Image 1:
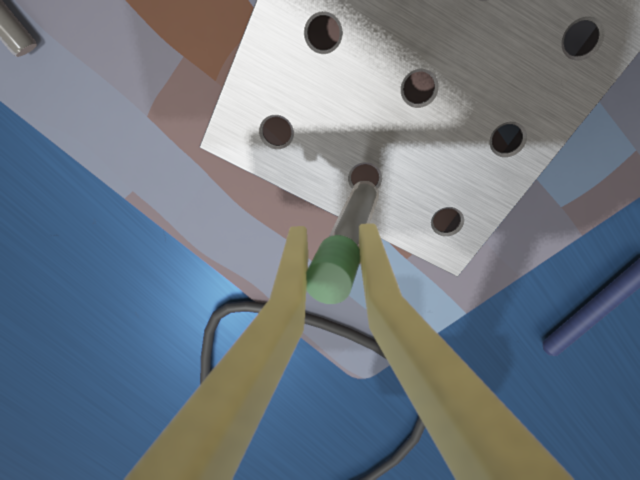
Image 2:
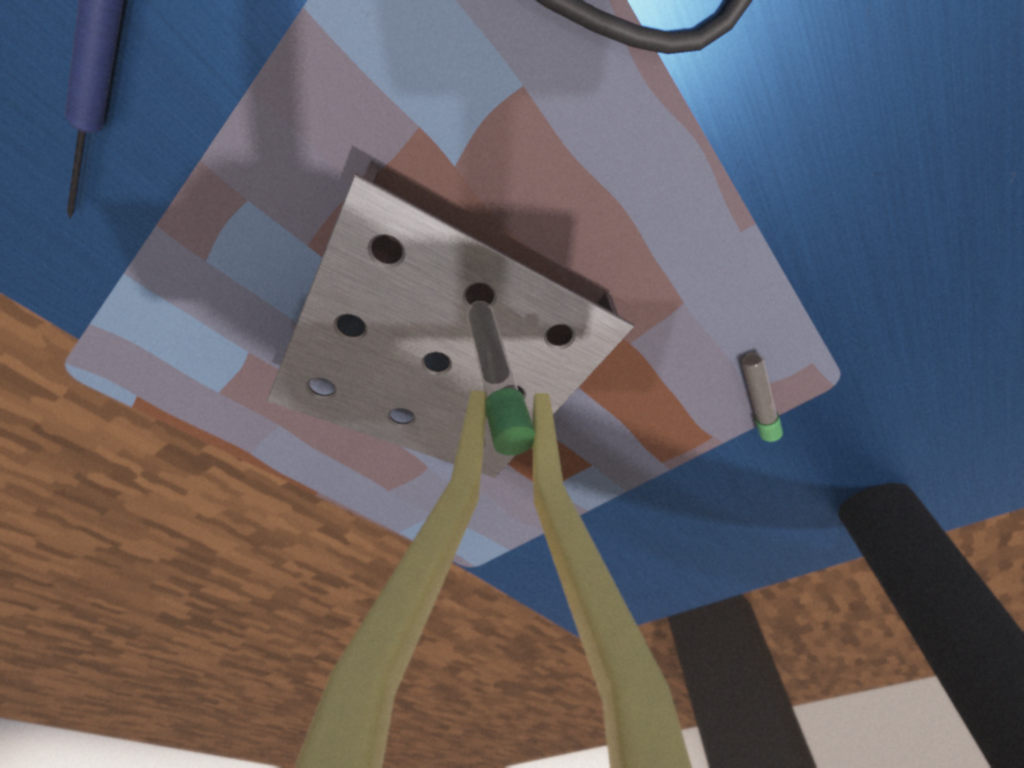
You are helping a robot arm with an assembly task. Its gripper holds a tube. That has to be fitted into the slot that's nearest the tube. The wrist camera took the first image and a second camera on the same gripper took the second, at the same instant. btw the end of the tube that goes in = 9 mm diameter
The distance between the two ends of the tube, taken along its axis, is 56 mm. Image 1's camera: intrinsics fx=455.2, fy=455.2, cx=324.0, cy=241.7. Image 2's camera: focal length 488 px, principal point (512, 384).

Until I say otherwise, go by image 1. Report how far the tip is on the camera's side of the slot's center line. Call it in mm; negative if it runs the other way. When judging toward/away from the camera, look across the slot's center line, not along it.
-1.1
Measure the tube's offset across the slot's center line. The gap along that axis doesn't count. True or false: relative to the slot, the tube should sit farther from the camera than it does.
False
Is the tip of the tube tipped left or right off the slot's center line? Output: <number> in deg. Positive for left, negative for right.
-9
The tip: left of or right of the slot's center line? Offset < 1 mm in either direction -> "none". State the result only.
none
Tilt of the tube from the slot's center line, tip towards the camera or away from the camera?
Away
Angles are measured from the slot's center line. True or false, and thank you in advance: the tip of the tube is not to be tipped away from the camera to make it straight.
True
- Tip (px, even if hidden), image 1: (365, 192)
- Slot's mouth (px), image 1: (365, 178)
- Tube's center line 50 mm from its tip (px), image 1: (333, 269)
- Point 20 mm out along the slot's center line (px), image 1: (365, 201)
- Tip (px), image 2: (479, 311)
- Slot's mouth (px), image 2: (479, 297)
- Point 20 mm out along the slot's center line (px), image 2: (479, 331)
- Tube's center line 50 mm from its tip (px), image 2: (510, 423)
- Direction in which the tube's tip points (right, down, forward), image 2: [-0.20, -0.67, 0.71]
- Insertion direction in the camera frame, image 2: [-0.04, -0.67, 0.74]
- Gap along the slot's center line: 10.2 mm
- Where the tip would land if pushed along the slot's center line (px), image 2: (479, 294)
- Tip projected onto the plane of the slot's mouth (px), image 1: (365, 181)
